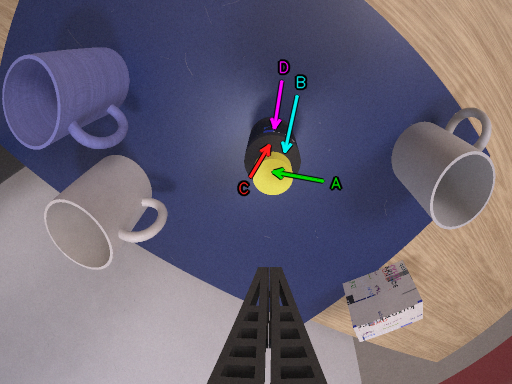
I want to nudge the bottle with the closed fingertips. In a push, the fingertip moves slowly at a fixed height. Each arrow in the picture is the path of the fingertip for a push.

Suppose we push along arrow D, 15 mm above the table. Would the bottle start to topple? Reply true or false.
false
